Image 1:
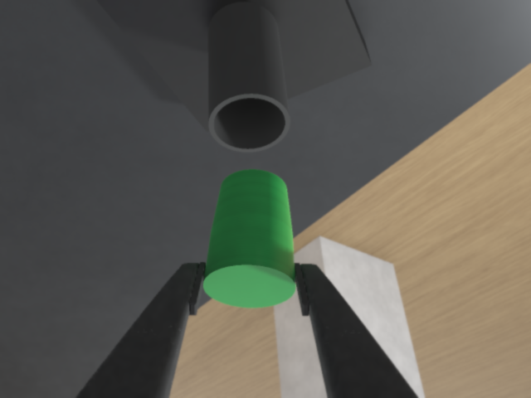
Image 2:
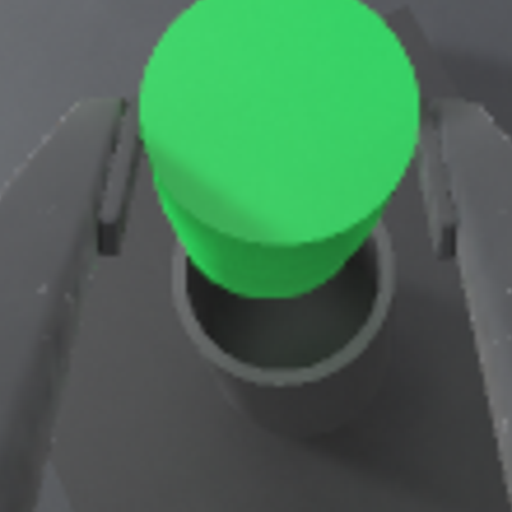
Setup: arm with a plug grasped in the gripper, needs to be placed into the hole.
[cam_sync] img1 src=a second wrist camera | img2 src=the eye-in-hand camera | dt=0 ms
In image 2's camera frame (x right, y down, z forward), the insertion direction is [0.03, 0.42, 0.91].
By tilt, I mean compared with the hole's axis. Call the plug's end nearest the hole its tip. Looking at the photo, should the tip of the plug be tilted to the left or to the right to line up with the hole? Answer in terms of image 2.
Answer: To the right.
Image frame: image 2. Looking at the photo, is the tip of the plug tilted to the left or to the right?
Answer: To the left.
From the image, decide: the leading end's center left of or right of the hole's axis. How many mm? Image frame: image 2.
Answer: 0 mm
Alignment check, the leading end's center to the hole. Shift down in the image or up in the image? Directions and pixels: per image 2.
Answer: Down
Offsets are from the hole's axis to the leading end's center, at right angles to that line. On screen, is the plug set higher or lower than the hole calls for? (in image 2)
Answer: higher
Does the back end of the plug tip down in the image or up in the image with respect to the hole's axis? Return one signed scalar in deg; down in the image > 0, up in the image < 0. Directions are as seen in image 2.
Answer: -1
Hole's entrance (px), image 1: (249, 124)
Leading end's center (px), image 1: (253, 190)
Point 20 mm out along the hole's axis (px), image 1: (252, 160)
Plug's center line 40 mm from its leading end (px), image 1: (249, 282)
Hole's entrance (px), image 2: (282, 270)
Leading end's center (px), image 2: (269, 204)
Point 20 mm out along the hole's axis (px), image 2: (275, 240)
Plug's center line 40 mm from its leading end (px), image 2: (279, 112)
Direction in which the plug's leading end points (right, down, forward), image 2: [-0.06, 0.43, 0.90]
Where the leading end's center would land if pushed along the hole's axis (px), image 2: (283, 259)
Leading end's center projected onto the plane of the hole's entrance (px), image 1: (249, 127)
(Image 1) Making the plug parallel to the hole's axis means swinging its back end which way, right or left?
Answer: Right
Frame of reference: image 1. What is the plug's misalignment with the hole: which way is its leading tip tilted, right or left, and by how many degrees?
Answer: Right, 5 degrees
